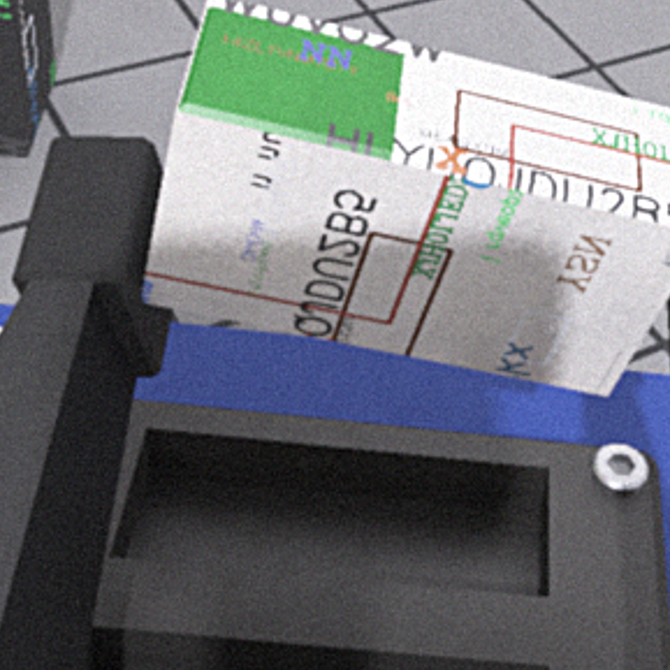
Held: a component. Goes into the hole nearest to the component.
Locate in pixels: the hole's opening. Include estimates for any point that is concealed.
(341, 509)
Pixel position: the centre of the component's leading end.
(387, 293)
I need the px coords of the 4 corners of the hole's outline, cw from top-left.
(146, 427), (549, 467), (549, 597), (108, 557)
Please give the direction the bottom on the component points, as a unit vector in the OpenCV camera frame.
[-0.30, 0.67, 0.68]
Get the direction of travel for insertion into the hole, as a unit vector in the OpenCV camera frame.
[-0.14, 0.76, 0.63]
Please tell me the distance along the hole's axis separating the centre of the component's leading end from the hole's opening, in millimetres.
34.3
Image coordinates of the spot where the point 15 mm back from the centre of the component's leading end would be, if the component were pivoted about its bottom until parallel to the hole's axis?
(400, 177)
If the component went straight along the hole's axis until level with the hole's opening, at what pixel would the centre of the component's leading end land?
(365, 506)
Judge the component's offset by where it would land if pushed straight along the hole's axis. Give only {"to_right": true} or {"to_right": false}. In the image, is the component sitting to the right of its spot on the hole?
{"to_right": true}
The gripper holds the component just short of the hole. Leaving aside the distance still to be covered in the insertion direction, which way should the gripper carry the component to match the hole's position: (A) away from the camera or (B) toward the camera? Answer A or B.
B
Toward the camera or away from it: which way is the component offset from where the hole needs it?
Away
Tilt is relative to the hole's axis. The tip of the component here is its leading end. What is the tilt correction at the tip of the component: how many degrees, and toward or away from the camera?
5° toward the camera
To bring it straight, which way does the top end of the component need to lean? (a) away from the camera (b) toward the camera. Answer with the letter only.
a
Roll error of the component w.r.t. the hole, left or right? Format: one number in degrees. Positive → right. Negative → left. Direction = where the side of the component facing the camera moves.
1
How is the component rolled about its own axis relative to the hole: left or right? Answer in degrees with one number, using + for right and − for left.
1
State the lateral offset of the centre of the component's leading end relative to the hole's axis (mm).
2.7
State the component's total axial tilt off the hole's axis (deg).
11
